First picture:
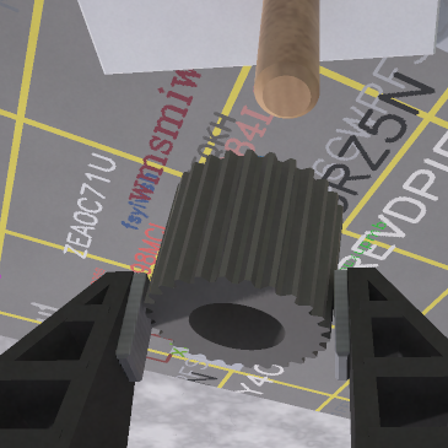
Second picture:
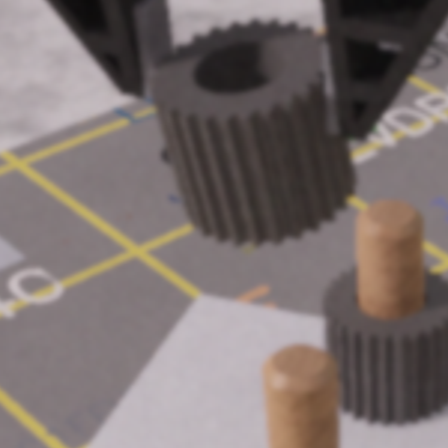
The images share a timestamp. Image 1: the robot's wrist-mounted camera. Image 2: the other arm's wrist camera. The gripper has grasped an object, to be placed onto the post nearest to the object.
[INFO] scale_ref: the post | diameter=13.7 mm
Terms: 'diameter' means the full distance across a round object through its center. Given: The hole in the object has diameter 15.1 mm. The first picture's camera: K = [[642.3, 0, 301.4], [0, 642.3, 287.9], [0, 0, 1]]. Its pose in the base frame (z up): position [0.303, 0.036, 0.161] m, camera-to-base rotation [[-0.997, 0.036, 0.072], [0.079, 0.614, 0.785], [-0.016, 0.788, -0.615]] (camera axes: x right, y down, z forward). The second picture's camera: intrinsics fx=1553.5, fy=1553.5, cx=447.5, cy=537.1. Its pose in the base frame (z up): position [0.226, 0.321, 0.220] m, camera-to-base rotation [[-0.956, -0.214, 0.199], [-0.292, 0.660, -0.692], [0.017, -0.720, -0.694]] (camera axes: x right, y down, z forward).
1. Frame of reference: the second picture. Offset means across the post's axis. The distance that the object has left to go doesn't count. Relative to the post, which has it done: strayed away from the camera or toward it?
away
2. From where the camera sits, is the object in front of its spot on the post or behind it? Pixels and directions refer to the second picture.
behind
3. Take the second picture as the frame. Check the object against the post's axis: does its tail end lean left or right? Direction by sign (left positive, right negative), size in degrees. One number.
+8
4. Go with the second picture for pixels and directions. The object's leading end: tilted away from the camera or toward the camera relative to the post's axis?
Away
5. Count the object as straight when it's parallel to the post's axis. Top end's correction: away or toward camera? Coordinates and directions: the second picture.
away
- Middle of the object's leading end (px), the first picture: (260, 208)
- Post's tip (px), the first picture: (286, 96)
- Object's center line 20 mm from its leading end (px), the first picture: (240, 308)
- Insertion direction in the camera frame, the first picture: [0.02, -0.79, 0.61]
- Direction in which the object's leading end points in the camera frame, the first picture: [0.12, -0.85, 0.52]
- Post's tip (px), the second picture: (299, 360)
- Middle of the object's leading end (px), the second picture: (271, 193)
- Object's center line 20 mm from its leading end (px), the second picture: (245, 87)
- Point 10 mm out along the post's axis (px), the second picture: (296, 314)
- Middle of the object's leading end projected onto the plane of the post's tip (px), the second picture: (282, 353)
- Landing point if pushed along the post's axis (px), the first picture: (269, 94)
